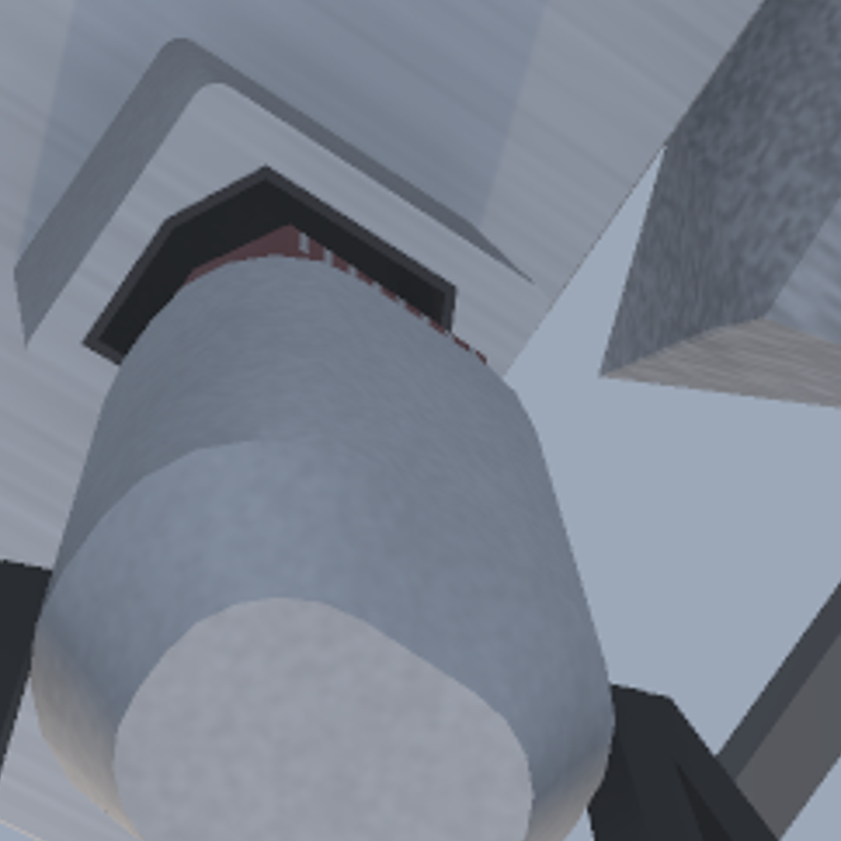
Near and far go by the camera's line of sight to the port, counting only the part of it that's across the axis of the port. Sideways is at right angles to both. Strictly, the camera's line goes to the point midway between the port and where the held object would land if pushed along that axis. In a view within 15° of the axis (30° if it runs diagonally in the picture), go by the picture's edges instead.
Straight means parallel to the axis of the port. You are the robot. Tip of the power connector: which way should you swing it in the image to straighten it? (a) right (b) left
b
